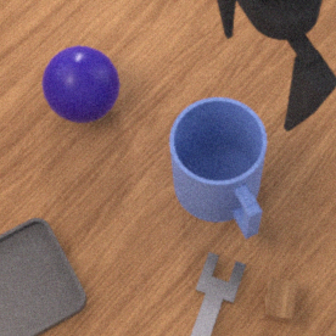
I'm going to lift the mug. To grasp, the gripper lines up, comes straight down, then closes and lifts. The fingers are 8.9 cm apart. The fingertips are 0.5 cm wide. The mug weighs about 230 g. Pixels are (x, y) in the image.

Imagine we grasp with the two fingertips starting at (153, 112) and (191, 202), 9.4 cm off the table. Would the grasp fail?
Yes.
